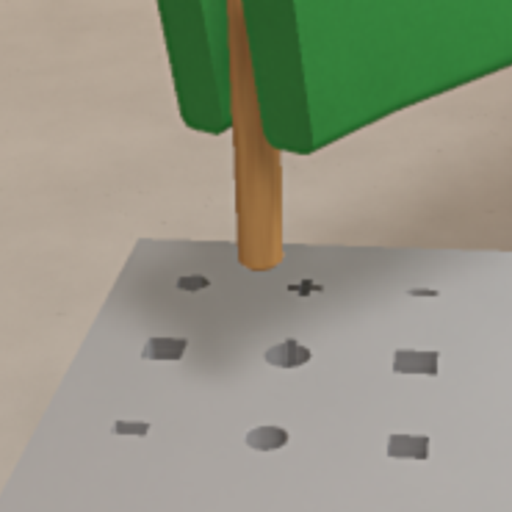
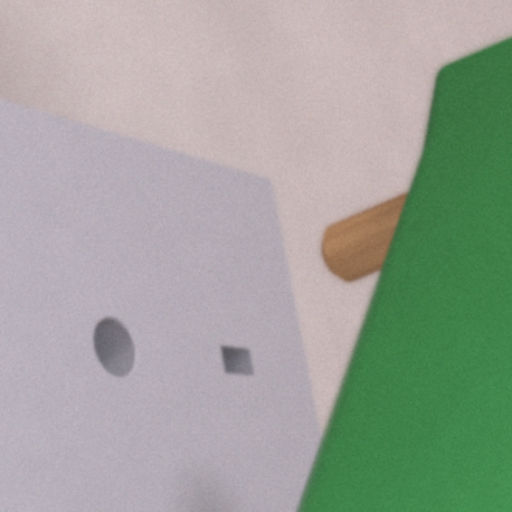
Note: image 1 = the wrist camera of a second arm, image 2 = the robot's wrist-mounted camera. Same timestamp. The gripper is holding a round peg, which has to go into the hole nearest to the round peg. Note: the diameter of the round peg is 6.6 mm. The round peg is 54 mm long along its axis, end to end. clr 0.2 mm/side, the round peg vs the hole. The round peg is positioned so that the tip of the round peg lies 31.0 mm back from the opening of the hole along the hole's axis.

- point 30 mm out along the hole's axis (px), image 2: (325, 259)
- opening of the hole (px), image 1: (266, 437)
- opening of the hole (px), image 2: (116, 346)
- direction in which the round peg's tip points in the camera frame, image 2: [-0.84, 0.39, 0.36]
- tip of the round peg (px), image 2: (333, 256)
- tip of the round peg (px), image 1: (260, 264)
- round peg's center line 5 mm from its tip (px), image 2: (371, 240)
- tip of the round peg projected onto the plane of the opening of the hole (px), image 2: (115, 347)
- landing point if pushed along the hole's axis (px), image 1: (266, 436)
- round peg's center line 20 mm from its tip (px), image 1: (256, 131)
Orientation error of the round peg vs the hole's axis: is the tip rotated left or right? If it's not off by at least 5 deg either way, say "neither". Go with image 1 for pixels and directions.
neither
